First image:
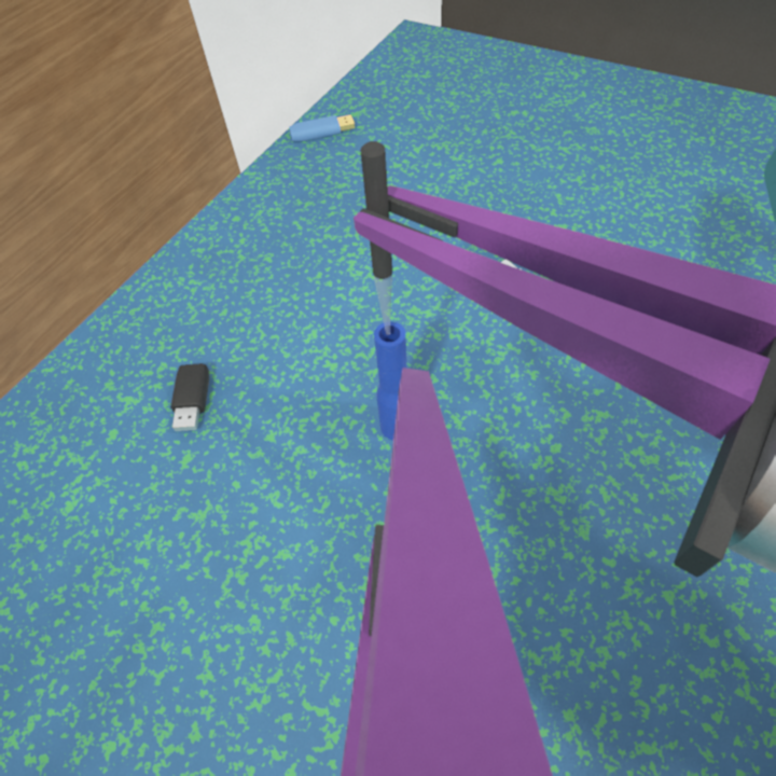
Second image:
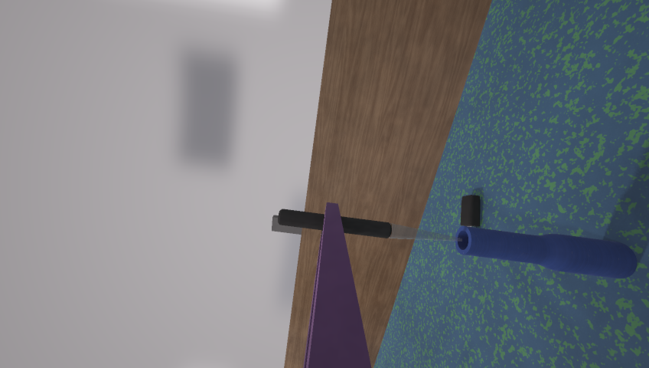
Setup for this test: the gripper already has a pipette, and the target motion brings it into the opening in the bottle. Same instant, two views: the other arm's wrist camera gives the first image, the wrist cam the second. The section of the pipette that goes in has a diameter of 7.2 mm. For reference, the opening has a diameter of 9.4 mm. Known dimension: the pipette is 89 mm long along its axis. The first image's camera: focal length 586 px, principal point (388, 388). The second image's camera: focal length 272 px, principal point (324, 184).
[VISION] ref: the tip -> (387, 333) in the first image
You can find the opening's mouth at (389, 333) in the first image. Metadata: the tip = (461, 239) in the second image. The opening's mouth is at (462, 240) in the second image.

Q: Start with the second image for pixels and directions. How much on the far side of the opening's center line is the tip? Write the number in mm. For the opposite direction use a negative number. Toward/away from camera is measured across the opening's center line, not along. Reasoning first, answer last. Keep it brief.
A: The second image: tip at (461, 239), opening at (462, 240)
The first image: tip at (387, 333), opening at (389, 333)
Let g be the gap along the axis, d the offset away from the second image's camera, and s the offset downward in the second image
s ≈ -0.1 mm
In the second image it looks 0.5 mm out along the axis: 0.86 g + 0.51 d = 0.5
In the first image it looks -0.8 mm across the axis (right is positive): -1.0 d - 0.04 s = -0.8
Solving: g = 0.1 mm, d = 0.8 mm
=> 0.8

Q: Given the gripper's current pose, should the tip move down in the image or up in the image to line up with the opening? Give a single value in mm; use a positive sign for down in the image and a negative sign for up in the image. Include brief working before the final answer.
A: Tip at (461, 239), opening at (462, 240)
Gap along the axis ≈ 0.2 mm
Pushed straight in, it lands at (461, 239)
Its miss has a component of 0.2 px up in the image
Scale that way ≈ 2.09 px/mm
Offset = 0.2 / 2.09 = 0.1 mm
=> 0.1
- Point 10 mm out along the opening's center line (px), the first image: (388, 318)
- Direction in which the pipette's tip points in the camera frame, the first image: [0.05, 0.55, 0.83]
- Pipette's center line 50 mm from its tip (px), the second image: (360, 226)
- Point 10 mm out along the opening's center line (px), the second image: (442, 237)
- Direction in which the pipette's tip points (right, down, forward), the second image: [0.99, 0.13, 0.05]
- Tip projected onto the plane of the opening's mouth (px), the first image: (387, 333)
